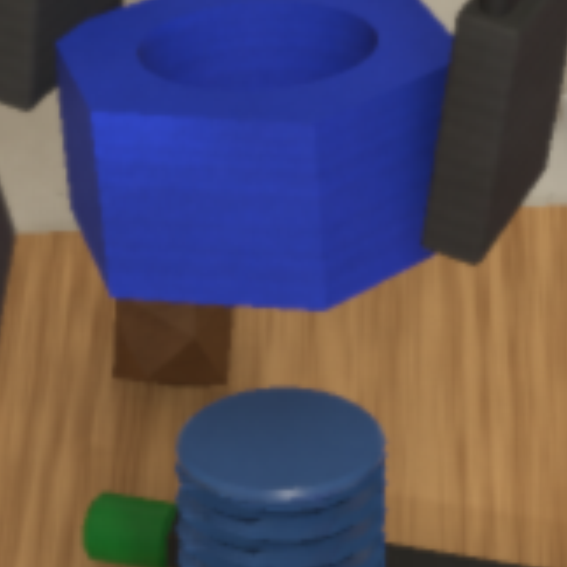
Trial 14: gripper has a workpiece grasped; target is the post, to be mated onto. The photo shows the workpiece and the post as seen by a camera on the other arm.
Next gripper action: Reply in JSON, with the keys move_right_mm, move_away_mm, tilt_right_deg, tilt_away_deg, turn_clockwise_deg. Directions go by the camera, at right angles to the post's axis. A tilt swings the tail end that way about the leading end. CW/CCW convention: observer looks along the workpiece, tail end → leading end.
{"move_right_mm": 0.7, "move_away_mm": 1.5, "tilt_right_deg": 3, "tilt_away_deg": -2, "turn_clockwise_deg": 0}
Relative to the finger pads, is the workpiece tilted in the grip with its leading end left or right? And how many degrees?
13° right
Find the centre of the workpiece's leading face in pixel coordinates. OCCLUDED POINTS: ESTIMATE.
(271, 223)
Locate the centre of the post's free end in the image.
(280, 436)
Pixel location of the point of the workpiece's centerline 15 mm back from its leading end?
(261, 92)
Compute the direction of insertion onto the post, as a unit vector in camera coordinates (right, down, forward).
[-0.05, 0.90, 0.44]
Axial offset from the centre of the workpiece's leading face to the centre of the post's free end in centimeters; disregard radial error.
2.74 cm
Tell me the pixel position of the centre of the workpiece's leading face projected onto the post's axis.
(278, 216)
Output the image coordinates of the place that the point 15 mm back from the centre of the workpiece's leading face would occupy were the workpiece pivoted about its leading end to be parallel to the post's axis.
(269, 94)
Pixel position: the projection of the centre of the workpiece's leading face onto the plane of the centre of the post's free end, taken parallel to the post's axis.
(274, 444)
